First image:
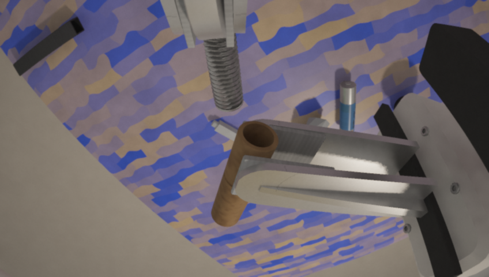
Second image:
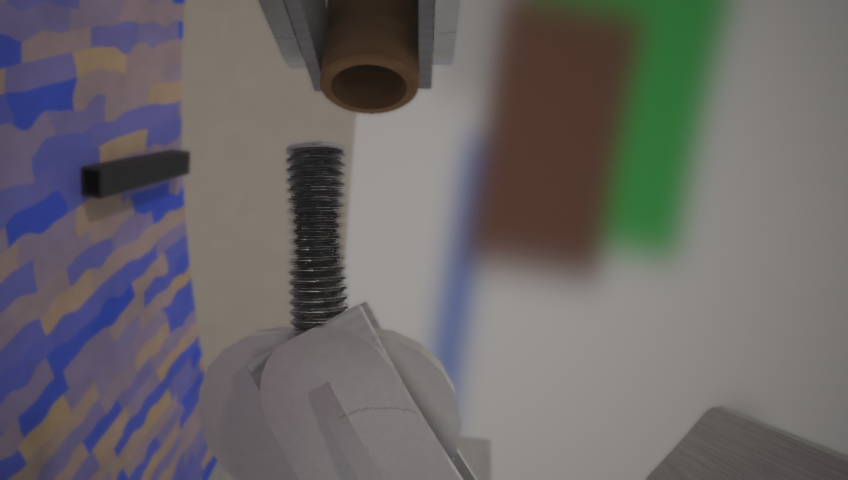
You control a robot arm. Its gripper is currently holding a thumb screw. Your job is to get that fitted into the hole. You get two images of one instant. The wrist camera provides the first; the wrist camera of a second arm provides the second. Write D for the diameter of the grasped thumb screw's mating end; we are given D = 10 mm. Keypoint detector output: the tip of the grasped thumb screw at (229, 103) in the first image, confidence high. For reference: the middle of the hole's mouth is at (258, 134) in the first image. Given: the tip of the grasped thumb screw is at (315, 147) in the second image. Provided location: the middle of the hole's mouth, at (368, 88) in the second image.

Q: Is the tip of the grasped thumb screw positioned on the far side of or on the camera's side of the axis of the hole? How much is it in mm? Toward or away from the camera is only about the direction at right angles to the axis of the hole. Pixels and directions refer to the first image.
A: 6.8 mm to the far side
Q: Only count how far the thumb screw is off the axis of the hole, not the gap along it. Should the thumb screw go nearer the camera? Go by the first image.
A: Yes
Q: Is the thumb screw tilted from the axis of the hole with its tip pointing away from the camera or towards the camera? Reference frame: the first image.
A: Away
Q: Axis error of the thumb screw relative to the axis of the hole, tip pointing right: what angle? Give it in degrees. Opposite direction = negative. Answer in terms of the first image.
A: +18
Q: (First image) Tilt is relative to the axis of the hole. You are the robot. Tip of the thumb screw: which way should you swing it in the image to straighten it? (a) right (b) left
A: b
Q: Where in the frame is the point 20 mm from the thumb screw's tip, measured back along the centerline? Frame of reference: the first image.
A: (221, 51)
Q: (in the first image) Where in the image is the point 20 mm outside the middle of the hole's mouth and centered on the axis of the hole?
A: (278, 86)
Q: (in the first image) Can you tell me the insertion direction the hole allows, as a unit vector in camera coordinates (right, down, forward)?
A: [-0.24, 0.68, 0.69]
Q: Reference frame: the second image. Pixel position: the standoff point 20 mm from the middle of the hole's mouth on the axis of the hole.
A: (361, 219)
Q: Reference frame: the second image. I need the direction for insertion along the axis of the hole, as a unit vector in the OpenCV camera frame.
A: [0.00, -0.95, 0.31]
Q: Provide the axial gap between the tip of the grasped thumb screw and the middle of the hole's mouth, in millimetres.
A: 3.3
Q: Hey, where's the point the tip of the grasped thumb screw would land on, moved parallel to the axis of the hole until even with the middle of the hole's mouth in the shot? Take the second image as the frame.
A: (317, 129)
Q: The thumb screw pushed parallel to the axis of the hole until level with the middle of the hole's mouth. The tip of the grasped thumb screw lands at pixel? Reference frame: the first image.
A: (227, 110)
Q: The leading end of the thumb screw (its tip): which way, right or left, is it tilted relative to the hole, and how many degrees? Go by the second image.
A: Left, 5°
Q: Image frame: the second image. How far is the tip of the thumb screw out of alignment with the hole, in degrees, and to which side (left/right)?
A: 5 degrees, left
